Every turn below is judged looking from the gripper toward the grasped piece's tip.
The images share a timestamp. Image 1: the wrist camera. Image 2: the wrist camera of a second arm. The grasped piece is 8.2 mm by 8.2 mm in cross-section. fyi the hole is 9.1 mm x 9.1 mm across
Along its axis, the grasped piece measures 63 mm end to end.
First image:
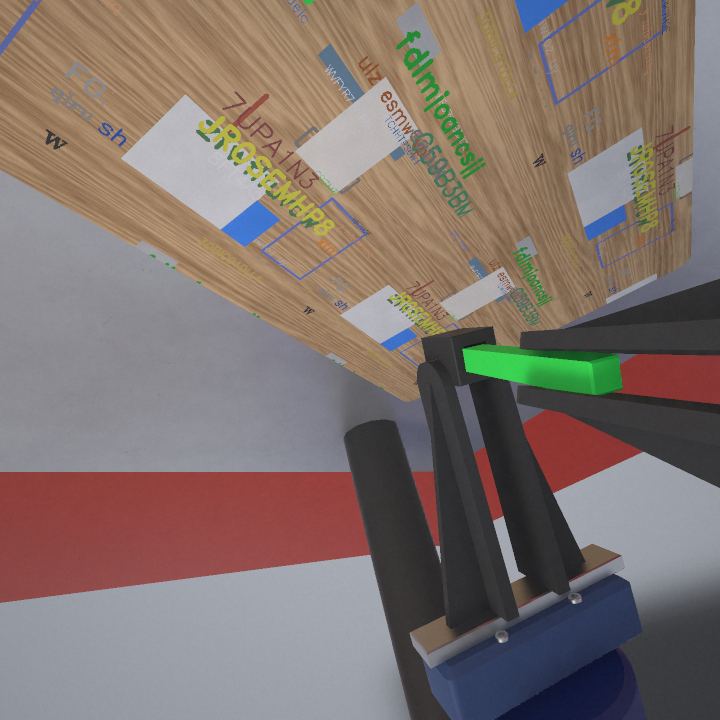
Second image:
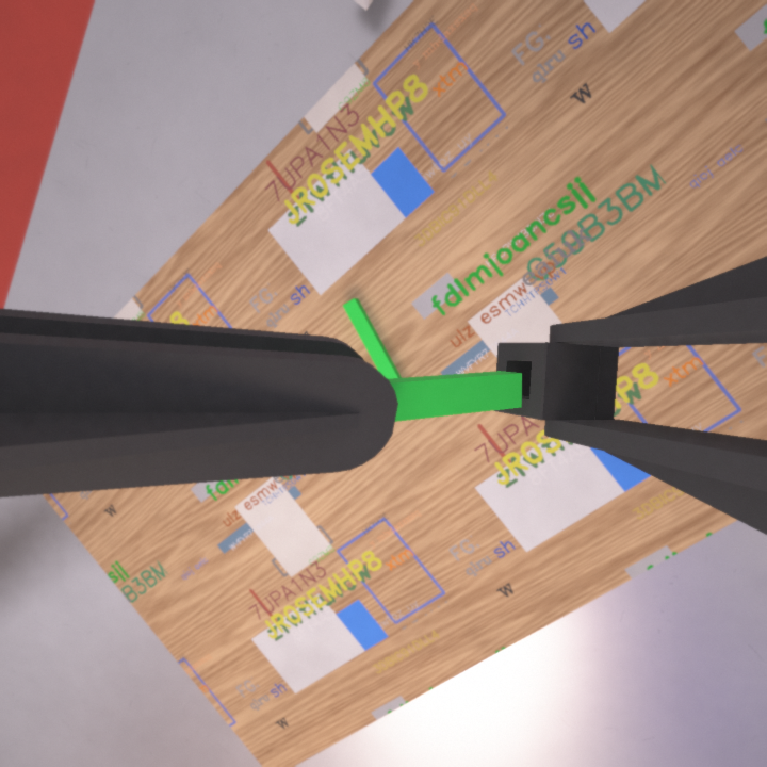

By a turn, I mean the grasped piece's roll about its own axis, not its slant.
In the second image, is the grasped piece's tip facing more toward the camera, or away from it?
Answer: Away
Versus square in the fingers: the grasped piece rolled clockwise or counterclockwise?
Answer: Counterclockwise
